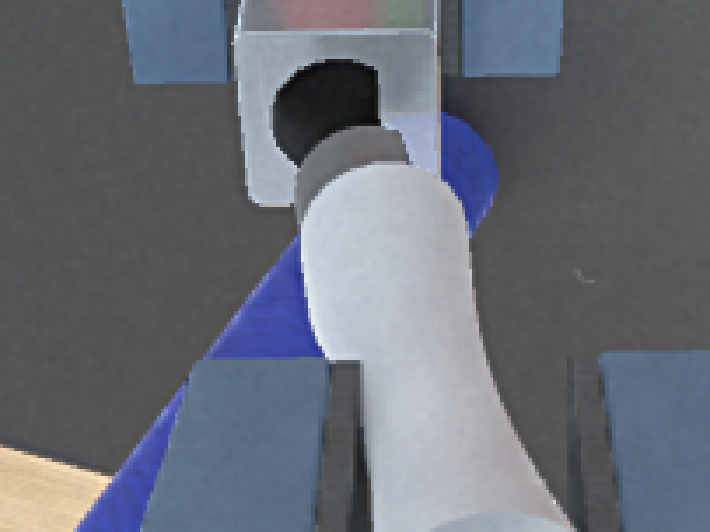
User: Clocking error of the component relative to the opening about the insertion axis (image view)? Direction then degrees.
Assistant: CCW 3 deg
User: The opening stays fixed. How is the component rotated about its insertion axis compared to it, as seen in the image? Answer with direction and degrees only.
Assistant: counterclockwise 3 degrees
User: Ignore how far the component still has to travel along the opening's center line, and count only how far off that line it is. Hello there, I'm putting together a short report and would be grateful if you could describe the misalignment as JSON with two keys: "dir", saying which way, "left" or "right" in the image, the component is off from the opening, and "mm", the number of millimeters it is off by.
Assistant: {"dir": "right", "mm": 3}
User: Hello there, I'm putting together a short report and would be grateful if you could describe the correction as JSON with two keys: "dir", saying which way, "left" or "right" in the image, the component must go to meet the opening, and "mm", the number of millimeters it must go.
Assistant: {"dir": "left", "mm": 3}
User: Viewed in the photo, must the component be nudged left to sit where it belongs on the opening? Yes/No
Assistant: Yes
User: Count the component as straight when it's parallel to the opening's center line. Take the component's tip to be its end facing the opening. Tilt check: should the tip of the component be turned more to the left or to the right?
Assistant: right
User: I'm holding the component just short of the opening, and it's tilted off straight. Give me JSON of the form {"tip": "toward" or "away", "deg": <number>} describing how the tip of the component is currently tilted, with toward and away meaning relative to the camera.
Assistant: {"tip": "away", "deg": 7}
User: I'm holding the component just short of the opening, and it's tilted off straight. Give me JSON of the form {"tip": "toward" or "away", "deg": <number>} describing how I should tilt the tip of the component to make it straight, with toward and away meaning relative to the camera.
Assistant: {"tip": "toward", "deg": 7}
